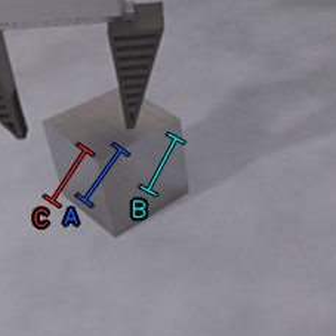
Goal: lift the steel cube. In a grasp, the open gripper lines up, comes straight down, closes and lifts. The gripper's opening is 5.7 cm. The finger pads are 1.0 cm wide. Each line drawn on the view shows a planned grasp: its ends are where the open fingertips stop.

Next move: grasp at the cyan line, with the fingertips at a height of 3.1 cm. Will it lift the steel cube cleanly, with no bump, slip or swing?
No
